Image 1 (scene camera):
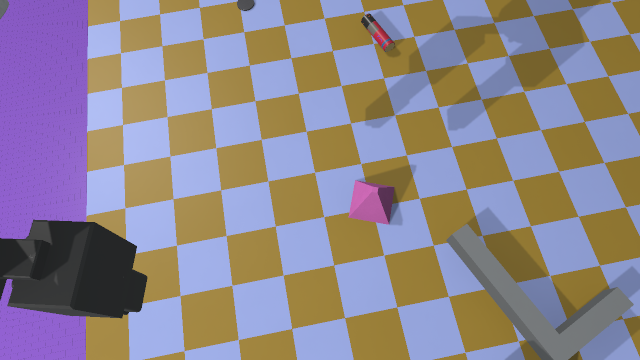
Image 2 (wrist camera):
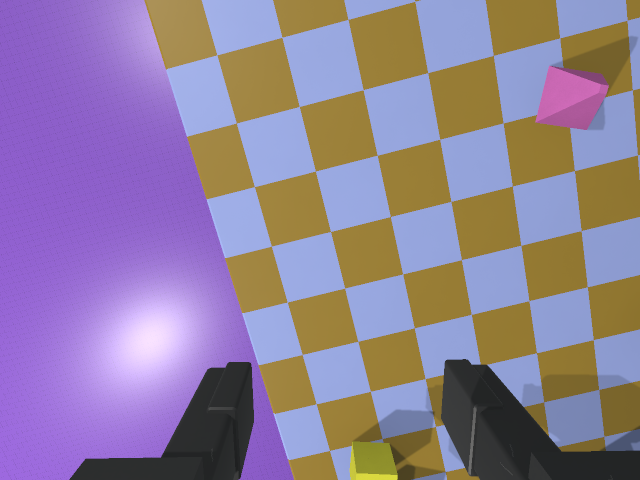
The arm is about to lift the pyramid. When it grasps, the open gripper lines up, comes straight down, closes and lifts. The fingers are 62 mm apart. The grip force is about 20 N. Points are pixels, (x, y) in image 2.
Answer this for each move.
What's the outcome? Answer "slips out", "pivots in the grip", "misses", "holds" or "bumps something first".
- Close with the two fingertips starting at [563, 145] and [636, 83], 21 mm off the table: slips out
